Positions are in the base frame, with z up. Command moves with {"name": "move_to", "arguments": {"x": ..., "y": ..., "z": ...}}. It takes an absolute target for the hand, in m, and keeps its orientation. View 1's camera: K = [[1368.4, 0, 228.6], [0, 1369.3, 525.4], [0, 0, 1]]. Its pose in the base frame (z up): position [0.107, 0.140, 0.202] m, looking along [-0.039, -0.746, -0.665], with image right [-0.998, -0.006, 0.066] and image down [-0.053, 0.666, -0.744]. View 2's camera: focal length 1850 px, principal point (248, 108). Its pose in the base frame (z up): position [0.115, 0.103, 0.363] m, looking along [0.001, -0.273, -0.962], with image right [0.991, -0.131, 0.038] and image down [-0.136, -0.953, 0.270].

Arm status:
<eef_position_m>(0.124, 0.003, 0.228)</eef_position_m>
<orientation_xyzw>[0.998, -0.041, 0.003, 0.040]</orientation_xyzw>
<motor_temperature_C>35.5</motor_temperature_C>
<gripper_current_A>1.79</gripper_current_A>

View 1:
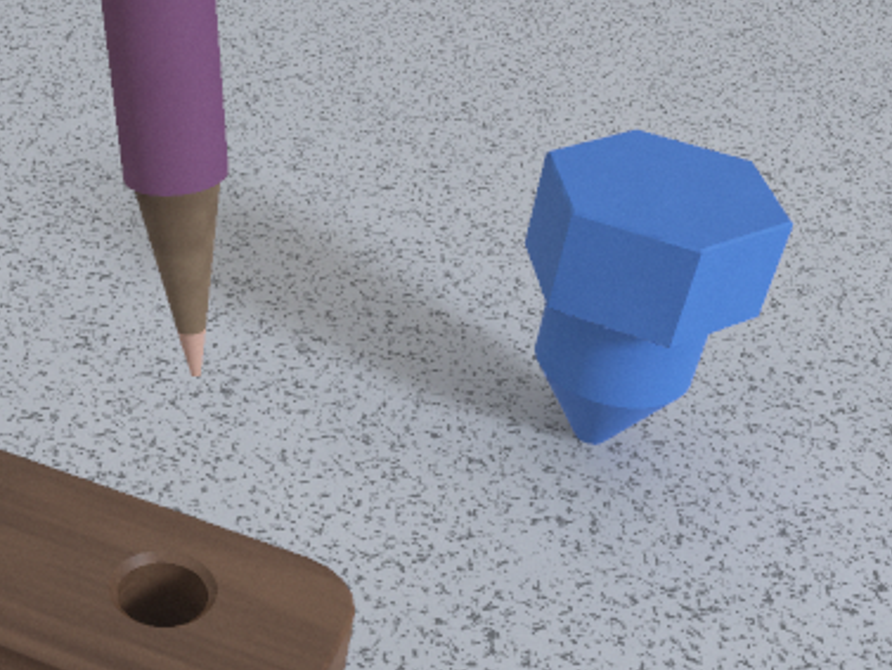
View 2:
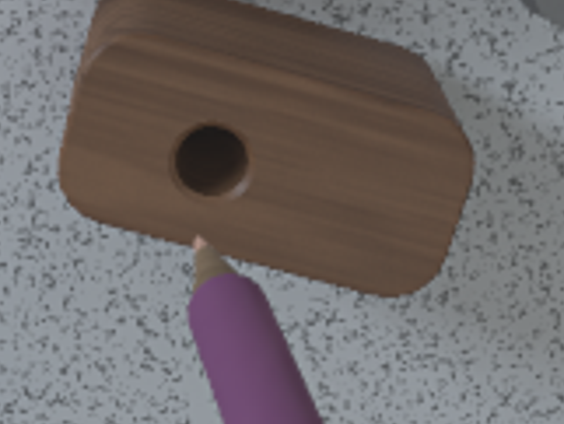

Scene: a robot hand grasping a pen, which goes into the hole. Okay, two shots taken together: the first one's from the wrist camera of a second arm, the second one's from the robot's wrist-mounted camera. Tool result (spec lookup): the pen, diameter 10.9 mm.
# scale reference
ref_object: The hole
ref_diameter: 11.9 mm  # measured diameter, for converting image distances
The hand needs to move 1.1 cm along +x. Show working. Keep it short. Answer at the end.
Now at (0.124, 0.003, 0.228)
Move by (0.011, 0.000, 0.000)
x: 0.124 + 0.011 = 0.135
y: 0.003 + 0.000 = 0.003
z: 0.228 + 0.000 = 0.228
So: {"name": "move_to", "arguments": {"x": 0.135, "y": 0.003, "z": 0.228}}
